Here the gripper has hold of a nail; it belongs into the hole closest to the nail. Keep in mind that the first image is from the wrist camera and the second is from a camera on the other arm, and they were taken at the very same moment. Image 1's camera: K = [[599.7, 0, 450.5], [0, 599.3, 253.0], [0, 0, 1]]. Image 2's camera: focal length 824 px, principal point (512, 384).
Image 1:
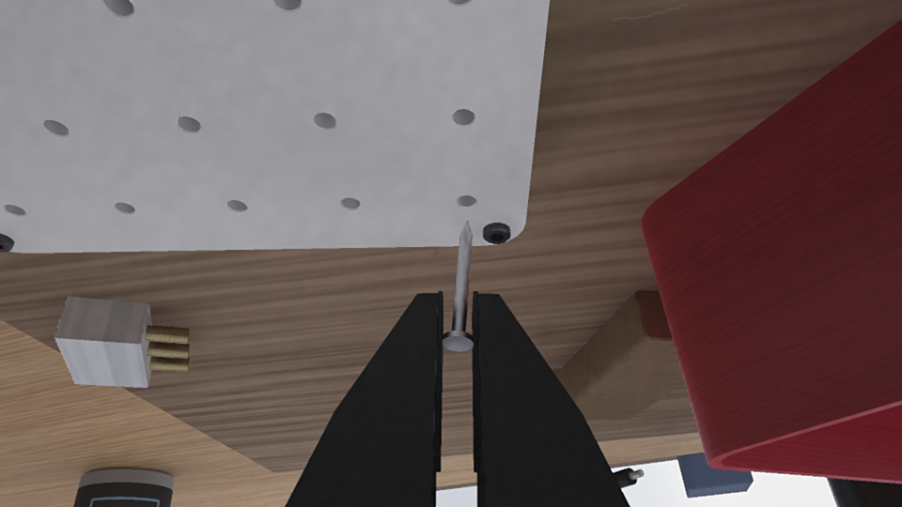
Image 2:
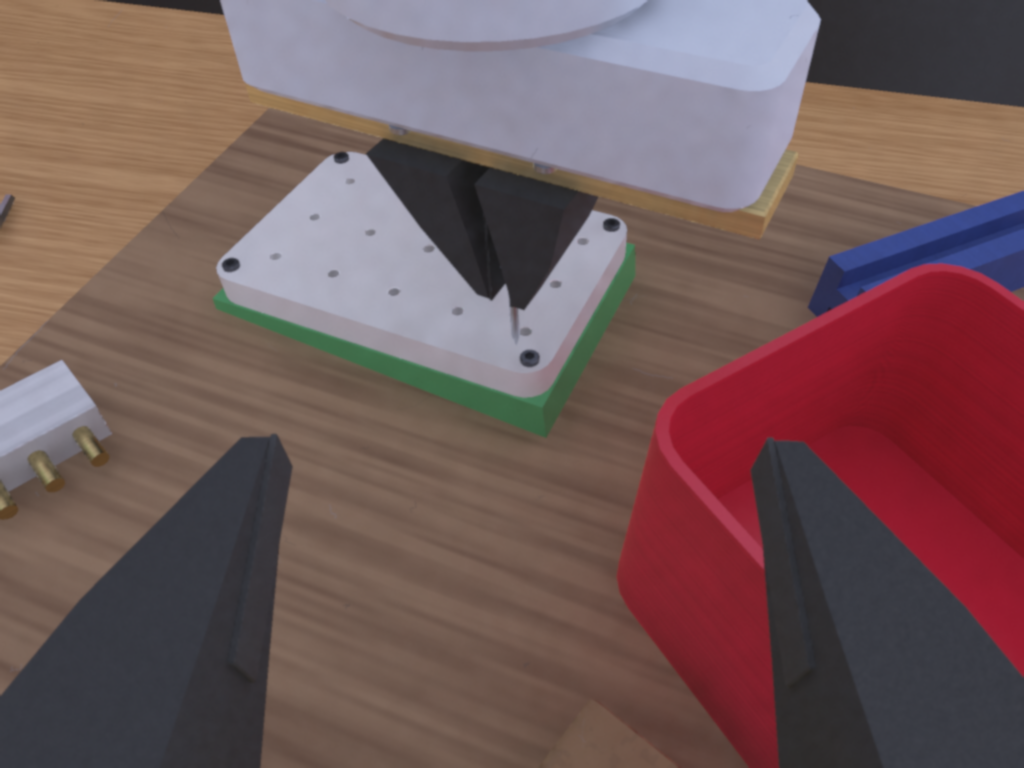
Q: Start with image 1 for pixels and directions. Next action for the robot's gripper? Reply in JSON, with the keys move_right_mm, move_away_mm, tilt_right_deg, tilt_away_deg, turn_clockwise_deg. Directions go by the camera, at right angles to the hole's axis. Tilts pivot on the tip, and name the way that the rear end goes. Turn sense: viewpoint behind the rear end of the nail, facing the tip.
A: {"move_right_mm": -0.1, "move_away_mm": -5.9, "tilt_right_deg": 4, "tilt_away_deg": 5, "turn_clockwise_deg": 0}
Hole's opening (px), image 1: (466, 201)
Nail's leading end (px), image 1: (467, 221)
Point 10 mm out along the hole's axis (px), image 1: (466, 248)
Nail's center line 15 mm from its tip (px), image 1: (462, 286)
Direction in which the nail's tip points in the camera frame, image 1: [0.08, -0.80, 0.60]
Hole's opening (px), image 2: (525, 331)
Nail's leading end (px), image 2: (516, 344)
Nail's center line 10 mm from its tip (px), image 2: (514, 315)
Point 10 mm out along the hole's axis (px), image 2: (524, 304)
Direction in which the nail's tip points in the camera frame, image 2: [0.06, 0.74, 0.67]
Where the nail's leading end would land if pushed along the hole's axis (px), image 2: (516, 345)
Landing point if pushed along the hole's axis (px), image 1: (467, 220)
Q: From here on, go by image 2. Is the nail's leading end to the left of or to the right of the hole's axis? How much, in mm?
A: 2.6 mm left
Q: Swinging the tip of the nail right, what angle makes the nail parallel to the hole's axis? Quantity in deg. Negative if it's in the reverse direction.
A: -1
